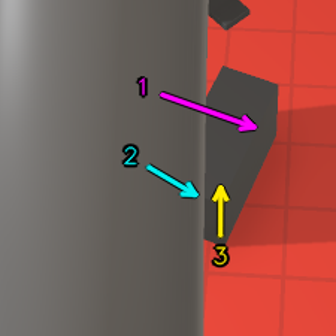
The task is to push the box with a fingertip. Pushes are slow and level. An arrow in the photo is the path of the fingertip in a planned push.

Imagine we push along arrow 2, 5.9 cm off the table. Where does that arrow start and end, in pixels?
From (148, 167) to (195, 194)

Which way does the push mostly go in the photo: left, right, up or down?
right

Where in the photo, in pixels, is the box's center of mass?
(223, 156)

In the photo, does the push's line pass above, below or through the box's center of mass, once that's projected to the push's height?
Below it

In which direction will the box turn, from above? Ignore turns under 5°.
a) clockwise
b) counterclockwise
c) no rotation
b
